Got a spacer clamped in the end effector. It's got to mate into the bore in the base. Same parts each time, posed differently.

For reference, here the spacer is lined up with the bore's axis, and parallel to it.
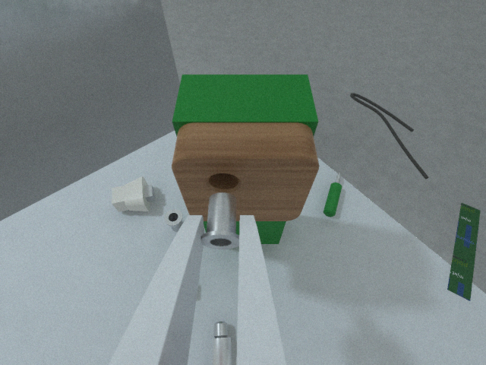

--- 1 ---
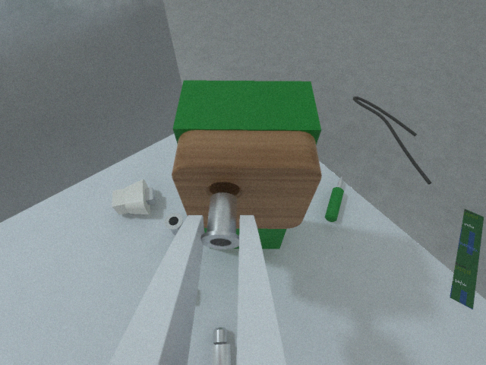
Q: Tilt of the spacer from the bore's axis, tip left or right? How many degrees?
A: Right, 1 deg
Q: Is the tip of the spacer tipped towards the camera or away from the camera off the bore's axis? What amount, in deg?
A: 0 deg
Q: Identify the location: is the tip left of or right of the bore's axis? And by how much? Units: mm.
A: Left, 0.1 mm
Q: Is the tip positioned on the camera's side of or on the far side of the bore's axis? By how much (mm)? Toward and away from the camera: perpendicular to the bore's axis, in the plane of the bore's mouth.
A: Camera's side, 0.8 mm
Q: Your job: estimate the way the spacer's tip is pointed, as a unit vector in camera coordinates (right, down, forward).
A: [0.02, -0.83, 0.55]

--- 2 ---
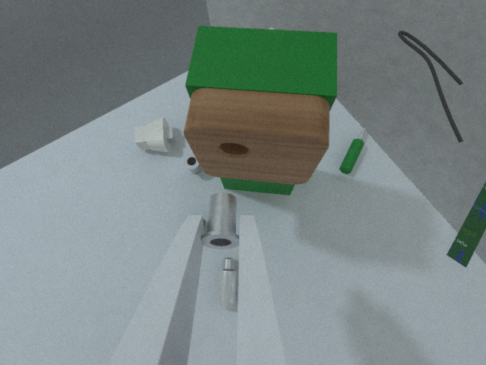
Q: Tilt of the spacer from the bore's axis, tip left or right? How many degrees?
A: Left, 5 deg
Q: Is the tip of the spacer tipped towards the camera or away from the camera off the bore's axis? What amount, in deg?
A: Away, 16 deg
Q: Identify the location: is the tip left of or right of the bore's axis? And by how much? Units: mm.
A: Left, 2.3 mm
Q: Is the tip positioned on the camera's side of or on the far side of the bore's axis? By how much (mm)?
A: Camera's side, 0.6 mm
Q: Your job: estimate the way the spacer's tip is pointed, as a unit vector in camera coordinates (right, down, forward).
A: [0.00, -0.83, 0.55]

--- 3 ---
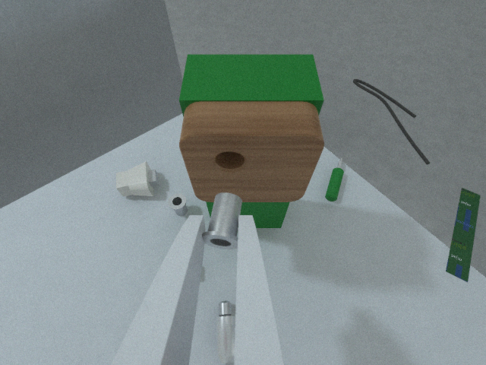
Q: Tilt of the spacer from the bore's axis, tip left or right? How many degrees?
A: Right, 8 deg
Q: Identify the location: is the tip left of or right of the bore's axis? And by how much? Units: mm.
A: 0.0 mm
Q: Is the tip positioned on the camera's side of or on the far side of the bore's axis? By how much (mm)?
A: Far side, 3.5 mm
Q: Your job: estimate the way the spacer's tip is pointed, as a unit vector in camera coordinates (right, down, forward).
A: [0.14, -0.84, 0.52]

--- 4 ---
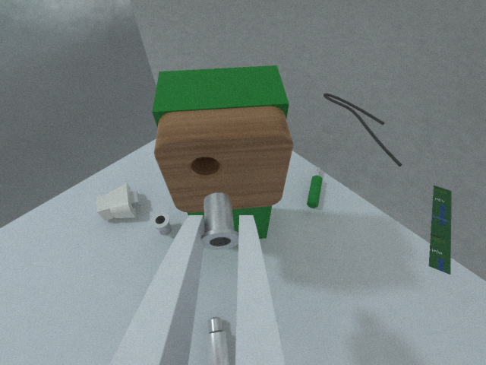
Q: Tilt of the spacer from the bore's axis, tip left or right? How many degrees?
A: Left, 1 deg
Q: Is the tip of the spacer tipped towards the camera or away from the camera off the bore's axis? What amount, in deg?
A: 0 deg
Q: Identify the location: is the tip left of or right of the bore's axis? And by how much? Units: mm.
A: Right, 6.6 mm
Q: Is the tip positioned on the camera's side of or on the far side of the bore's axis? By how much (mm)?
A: Far side, 0.3 mm
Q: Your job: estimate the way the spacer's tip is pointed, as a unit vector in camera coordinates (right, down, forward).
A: [-0.11, -0.80, 0.59]

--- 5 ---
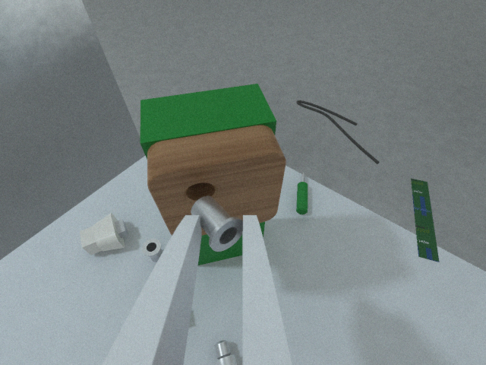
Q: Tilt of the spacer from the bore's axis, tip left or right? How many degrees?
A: Left, 24 deg
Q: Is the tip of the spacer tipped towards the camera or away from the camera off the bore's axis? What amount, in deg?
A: Away, 10 deg
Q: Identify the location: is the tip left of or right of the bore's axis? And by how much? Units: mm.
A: Left, 0.1 mm
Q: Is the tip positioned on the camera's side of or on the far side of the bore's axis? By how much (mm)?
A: Camera's side, 3.4 mm
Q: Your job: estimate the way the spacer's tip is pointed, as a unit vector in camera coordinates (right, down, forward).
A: [-0.60, -0.52, 0.60]

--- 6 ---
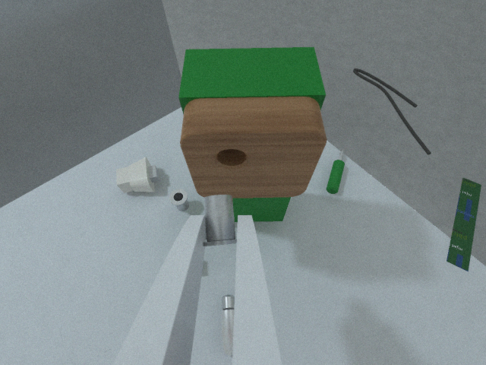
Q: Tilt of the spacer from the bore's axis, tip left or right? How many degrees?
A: Left, 5 deg
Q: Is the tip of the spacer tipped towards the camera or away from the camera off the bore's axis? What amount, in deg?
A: Towards, 17 deg
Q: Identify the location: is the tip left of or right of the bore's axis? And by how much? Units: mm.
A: Left, 7.2 mm
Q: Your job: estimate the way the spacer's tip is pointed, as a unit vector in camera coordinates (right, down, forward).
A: [-0.09, -0.97, 0.21]

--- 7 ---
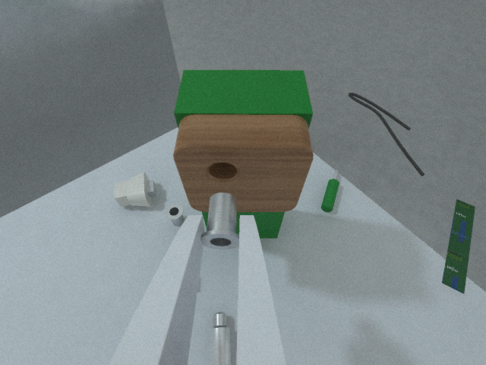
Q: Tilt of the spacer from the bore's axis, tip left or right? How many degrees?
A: Right, 1 deg
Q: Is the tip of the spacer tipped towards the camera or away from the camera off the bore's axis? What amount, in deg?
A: Away, 1 deg
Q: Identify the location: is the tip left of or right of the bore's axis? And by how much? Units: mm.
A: Right, 1.4 mm
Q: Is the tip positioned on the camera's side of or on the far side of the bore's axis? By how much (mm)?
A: Camera's side, 2.1 mm
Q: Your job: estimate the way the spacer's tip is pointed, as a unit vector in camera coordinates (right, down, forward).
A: [0.02, -0.82, 0.58]
